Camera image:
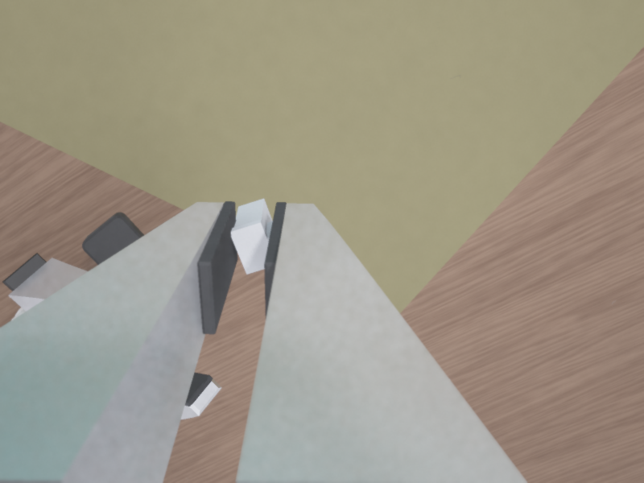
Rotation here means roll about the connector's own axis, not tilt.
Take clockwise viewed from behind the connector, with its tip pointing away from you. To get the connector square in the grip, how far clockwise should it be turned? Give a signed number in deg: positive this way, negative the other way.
18.3
